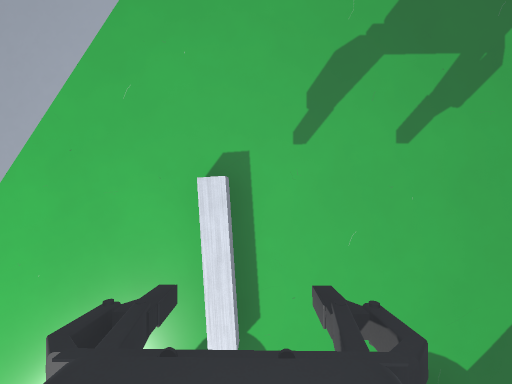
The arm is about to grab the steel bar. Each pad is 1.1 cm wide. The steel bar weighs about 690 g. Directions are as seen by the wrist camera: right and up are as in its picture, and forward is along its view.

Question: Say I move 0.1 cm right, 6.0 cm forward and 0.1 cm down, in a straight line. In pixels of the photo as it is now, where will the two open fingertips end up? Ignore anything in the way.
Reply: (203, 264) and (296, 264)

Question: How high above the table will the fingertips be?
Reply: 3.5 cm

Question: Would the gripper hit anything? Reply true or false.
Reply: false

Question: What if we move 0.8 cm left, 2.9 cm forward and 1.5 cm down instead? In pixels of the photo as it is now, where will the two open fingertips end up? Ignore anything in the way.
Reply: (180, 297) and (291, 298)

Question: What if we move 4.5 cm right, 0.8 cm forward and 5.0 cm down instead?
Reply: (256, 371) and (384, 373)

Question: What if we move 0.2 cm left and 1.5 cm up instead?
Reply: (173, 268) and (307, 269)
